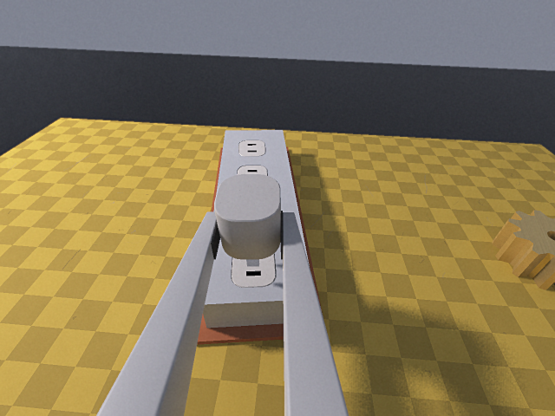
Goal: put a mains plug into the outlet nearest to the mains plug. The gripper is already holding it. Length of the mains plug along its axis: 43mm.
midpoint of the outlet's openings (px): (253, 264)
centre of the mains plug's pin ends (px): (254, 255)
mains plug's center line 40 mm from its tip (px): (248, 199)
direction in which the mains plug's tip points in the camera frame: [0.00, 0.73, 0.69]
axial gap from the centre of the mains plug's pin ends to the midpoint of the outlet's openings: 11 mm
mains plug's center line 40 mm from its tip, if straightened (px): (251, 196)
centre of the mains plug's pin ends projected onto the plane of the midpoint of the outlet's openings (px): (254, 268)
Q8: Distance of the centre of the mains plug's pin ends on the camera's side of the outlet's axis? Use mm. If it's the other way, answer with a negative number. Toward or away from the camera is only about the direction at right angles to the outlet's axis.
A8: 3
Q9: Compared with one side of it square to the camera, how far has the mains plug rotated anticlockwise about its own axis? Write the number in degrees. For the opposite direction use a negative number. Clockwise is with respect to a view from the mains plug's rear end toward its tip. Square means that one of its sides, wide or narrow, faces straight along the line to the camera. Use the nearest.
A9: -8
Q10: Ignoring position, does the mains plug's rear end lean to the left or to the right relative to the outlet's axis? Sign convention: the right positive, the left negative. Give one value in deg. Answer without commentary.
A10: -2
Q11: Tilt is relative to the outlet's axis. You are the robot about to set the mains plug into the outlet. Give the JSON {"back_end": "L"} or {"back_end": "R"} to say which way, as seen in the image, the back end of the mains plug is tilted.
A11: {"back_end": "L"}
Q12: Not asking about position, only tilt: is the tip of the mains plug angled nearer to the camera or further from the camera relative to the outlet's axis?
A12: further
